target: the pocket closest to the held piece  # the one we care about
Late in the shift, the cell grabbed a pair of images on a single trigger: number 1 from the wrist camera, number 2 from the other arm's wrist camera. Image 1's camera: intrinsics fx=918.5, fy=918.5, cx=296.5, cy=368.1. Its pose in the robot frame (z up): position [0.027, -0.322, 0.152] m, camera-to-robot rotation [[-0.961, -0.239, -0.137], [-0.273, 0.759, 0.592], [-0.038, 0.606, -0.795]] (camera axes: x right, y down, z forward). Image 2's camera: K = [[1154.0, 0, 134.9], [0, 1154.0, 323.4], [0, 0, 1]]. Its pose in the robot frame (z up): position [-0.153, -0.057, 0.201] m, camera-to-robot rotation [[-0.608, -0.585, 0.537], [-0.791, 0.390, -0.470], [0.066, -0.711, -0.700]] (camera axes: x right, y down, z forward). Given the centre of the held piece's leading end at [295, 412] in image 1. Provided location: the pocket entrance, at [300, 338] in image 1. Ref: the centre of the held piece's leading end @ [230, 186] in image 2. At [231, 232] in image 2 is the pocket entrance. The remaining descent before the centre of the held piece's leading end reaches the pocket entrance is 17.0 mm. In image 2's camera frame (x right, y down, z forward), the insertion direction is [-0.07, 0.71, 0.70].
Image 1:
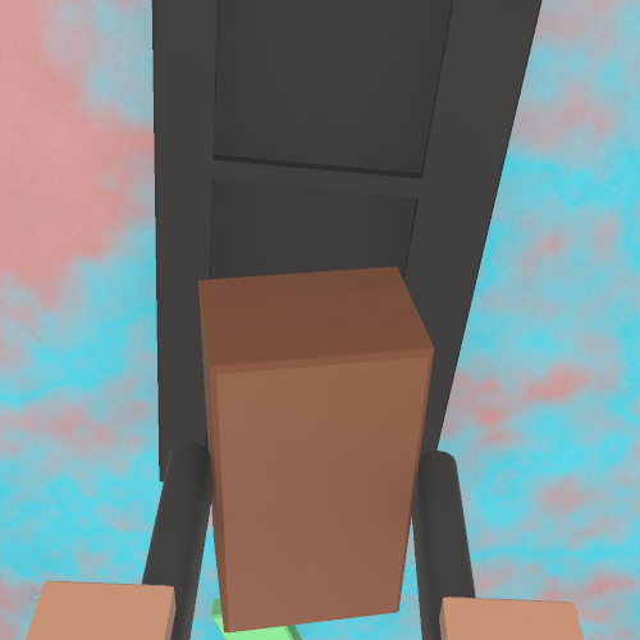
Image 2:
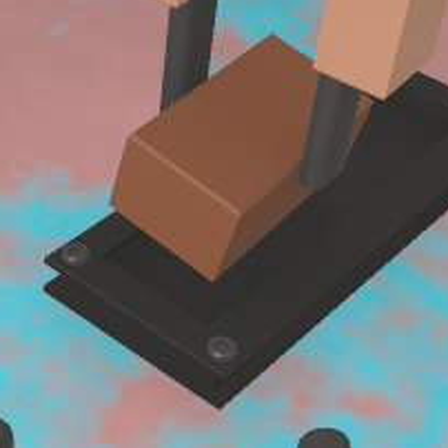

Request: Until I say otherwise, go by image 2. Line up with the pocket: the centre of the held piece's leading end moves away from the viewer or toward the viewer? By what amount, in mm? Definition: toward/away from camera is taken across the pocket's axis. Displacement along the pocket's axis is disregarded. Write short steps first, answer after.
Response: Image 2: leading end at [230, 186], pocket at [231, 232]
Image 1: leading end at [295, 412], pocket at [300, 338]
Let g be the gap along the axis, d the offset away from image 2's camera, and s the offset to the right in image 2
s ≈ -2.0 mm
In image 2 it looks 11.1 mm out along the axis: 0.77 g + 0.63 d = 11.1
In image 1 it looks 13.0 mm out along the axis: 0.58 g - 0.7 d - 0.41 s = 13.0
Solving: g = 17.1 mm, d = -3.3 mm
Answer: Away, 3.3 mm

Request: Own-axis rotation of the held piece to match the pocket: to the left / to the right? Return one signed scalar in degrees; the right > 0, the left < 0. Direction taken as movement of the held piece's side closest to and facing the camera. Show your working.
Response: Across its leading end, its midline runs from [183, 152] to [278, 220]
Matched to the pocket, that would run from [185, 151] to [275, 222]
So it's rolled about 4° to the right
Answer: -4

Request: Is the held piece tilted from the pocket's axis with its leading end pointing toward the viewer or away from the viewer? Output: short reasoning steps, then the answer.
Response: If it were straight, the held piece would be seen about 53° from end-on
It's seen about 48° from end-on
Its rear end leans 53 - 48 = 5° toward the viewer, so its leading end points away from the viewer
Answer: Away

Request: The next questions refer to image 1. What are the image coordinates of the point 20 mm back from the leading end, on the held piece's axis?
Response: [314, 494]

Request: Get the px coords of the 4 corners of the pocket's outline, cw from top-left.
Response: [212, 179], [418, 197], [371, 465], [205, 451]

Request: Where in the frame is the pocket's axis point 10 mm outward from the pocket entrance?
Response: [298, 370]

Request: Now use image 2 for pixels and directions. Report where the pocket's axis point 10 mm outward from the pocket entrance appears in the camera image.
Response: [236, 201]

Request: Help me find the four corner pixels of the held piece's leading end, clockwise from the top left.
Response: [112, 207], [246, 104], [337, 167], [211, 280]

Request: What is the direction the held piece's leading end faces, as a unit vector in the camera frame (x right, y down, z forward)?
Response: [-0.21, 0.60, 0.77]

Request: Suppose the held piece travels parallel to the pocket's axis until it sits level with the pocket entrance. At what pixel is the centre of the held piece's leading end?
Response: [221, 239]

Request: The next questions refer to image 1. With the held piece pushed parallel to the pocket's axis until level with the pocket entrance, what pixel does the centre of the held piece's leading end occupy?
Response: [298, 354]

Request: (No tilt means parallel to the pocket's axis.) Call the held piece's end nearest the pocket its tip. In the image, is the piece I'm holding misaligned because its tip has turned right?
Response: No

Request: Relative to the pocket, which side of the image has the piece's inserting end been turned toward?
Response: Left
